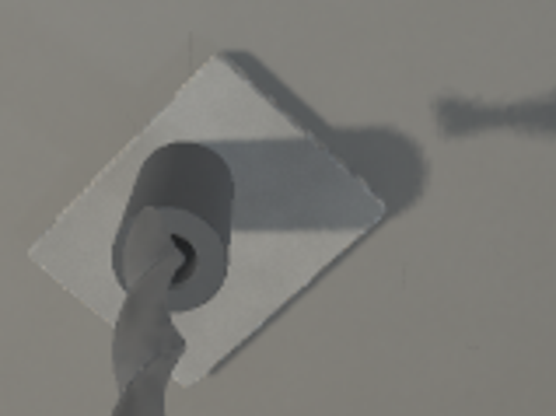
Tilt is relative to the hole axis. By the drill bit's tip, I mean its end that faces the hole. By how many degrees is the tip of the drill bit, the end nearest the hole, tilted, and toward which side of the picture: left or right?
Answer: 5.0° to the left
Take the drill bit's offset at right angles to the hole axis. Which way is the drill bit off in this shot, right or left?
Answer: It's off to the left.
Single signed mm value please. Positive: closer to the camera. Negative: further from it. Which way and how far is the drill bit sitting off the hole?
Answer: 15.4
